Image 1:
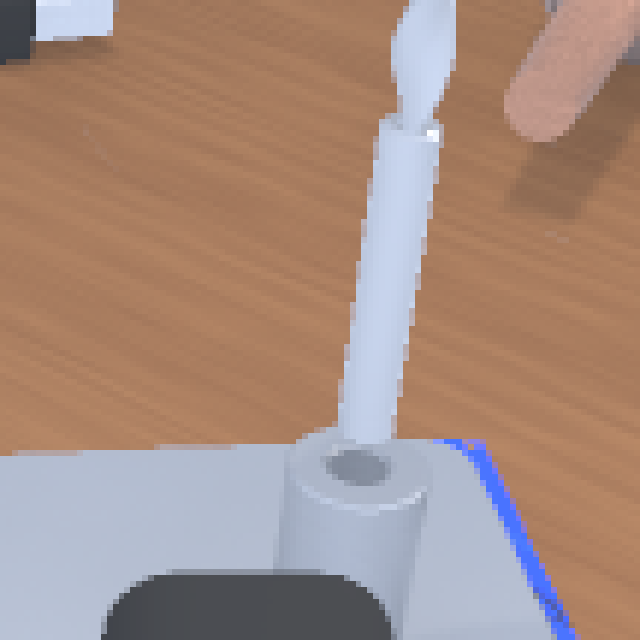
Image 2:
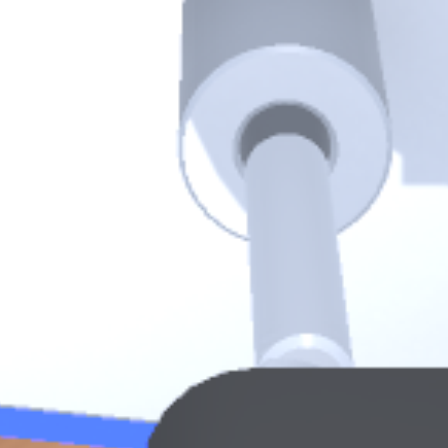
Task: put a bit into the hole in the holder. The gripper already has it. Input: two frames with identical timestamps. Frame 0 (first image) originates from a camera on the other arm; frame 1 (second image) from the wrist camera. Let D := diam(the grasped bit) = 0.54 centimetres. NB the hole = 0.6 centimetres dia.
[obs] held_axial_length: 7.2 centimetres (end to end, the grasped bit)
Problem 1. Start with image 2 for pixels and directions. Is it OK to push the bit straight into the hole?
Yes. It's lined up and straight, so guide it straight in.
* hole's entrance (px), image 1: (359, 464)
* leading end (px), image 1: (363, 432)
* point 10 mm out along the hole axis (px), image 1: (372, 378)
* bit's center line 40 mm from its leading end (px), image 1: (424, 40)
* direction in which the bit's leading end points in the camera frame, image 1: [-0.06, 0.77, 0.63]
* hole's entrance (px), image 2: (285, 149)
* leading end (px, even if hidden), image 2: (286, 170)
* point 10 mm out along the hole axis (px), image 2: (288, 205)
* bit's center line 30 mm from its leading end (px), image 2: (304, 363)
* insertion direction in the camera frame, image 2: [0.00, -0.43, 0.90]
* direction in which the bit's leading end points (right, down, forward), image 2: [-0.01, -0.43, 0.90]
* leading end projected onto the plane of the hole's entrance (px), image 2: (285, 150)
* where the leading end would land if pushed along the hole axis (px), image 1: (358, 464)
